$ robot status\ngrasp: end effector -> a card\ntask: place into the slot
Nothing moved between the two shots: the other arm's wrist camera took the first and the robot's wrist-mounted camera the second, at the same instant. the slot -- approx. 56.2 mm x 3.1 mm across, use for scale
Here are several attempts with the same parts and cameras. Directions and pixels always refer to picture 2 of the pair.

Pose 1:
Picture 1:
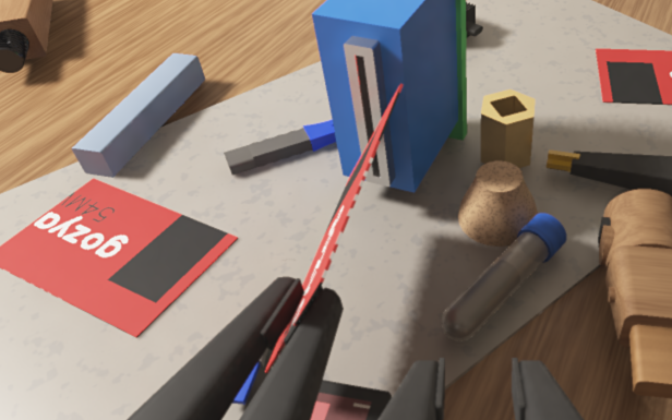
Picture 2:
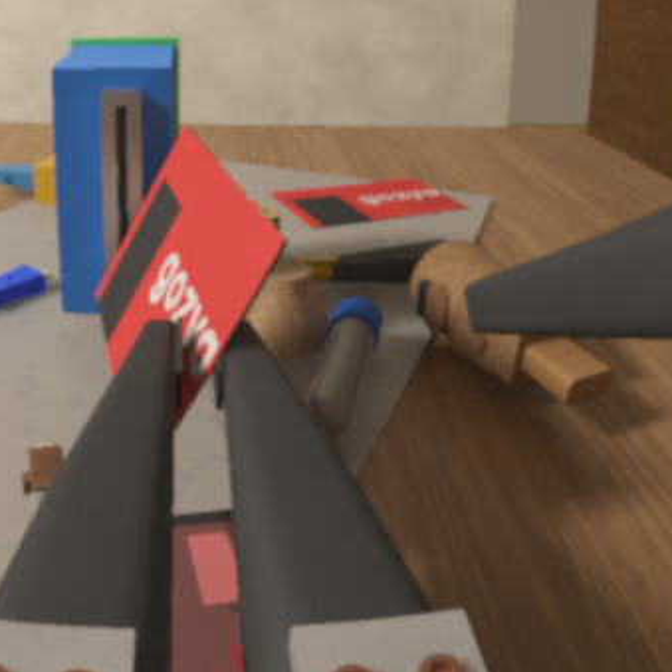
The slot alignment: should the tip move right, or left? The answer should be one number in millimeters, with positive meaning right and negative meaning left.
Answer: -5.4

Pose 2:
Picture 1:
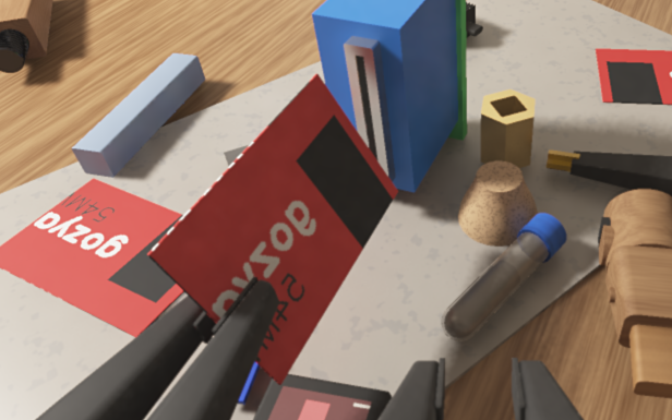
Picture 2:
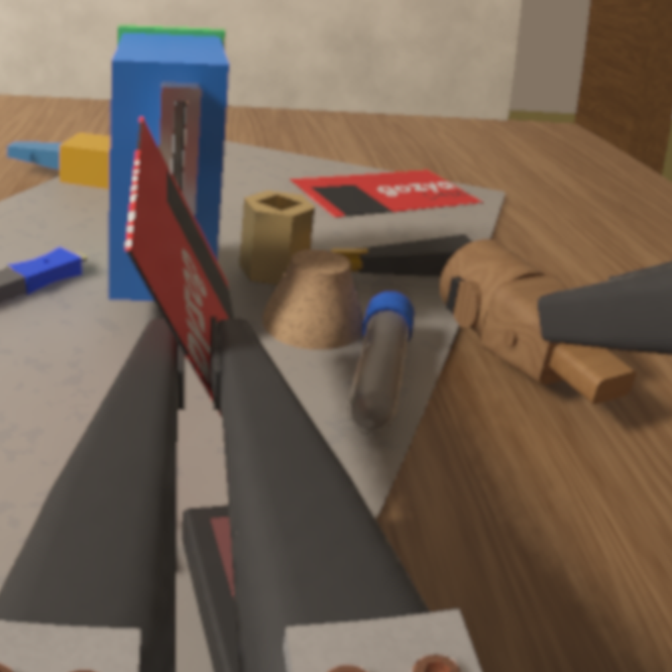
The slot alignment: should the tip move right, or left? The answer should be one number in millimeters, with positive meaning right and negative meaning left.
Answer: -2.4
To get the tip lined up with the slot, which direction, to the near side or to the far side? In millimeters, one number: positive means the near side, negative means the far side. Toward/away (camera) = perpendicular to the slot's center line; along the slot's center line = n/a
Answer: -2.2

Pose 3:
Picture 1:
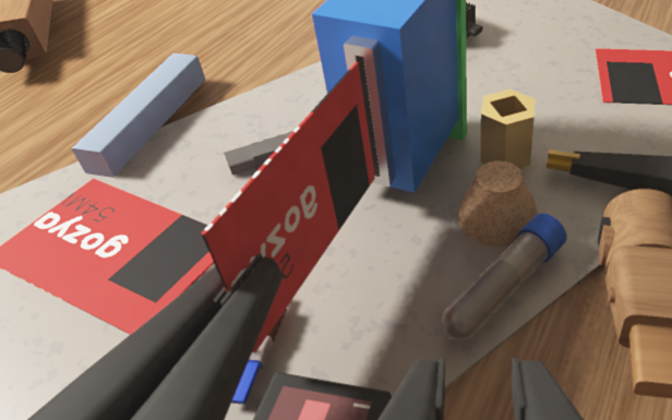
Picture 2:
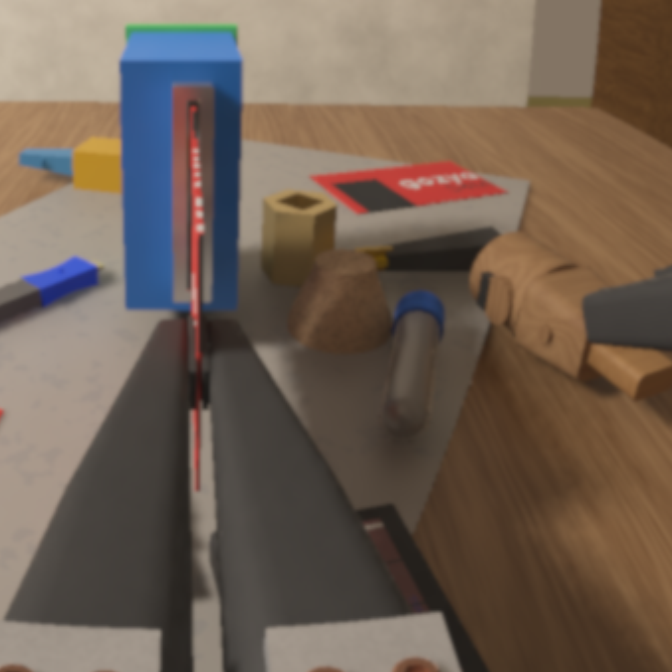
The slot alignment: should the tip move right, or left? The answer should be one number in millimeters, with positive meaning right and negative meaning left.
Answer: 0.0
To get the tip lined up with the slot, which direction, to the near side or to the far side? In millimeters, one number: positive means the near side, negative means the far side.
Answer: 0.0

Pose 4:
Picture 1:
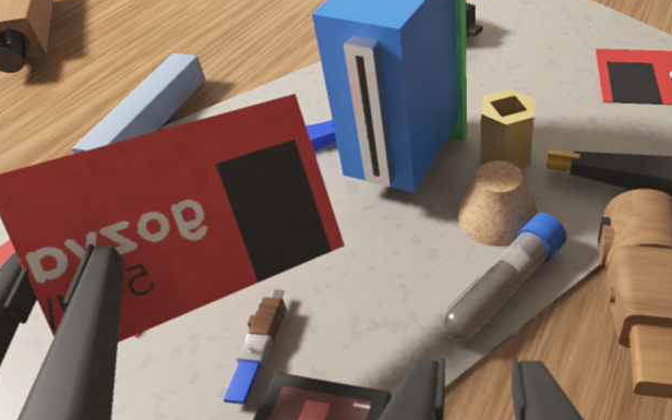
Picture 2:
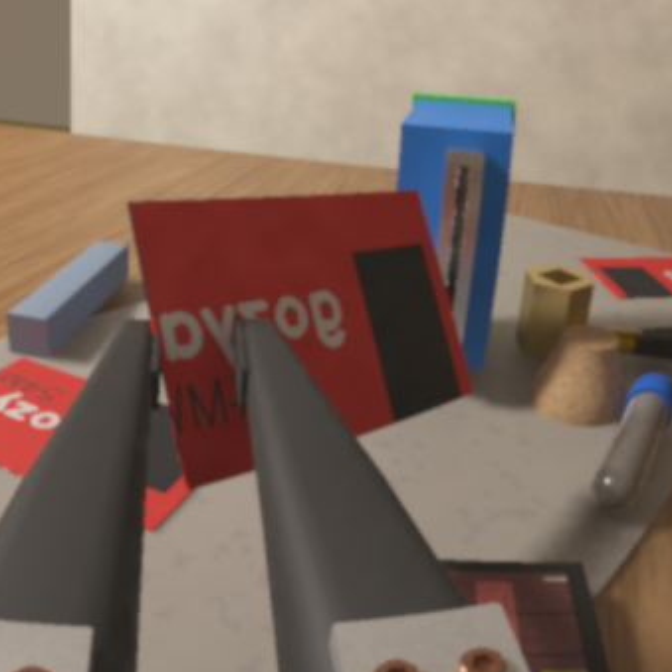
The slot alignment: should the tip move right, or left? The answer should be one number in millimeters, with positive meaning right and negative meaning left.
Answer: 0.8
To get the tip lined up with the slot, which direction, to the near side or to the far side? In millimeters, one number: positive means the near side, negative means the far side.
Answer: -3.4

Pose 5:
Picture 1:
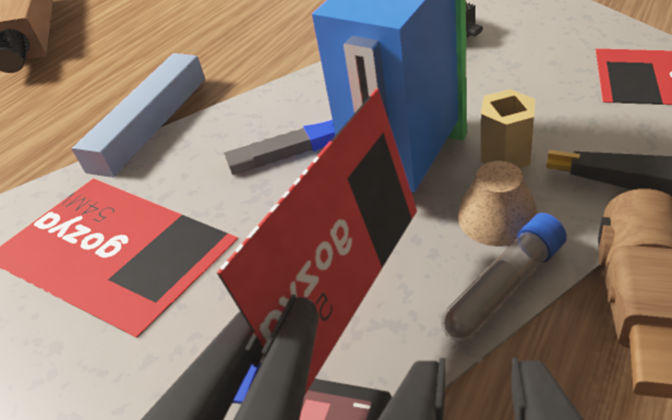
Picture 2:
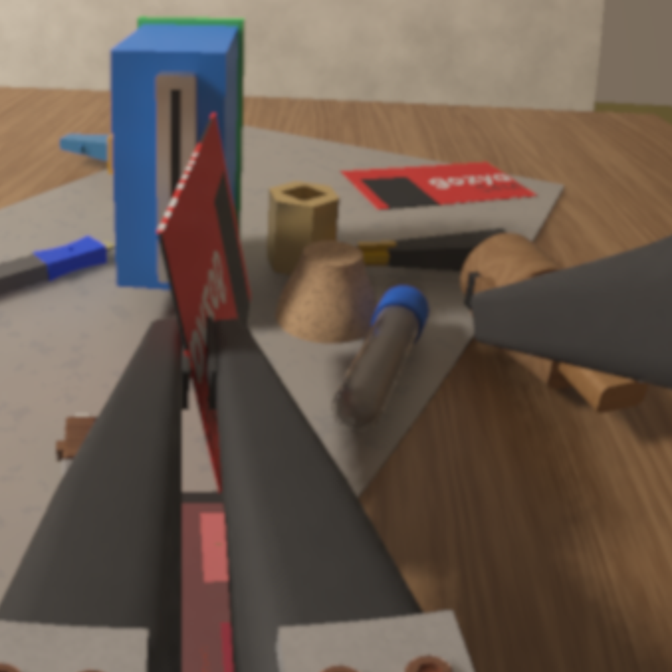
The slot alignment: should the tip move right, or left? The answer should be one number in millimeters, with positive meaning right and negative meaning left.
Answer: -17.3
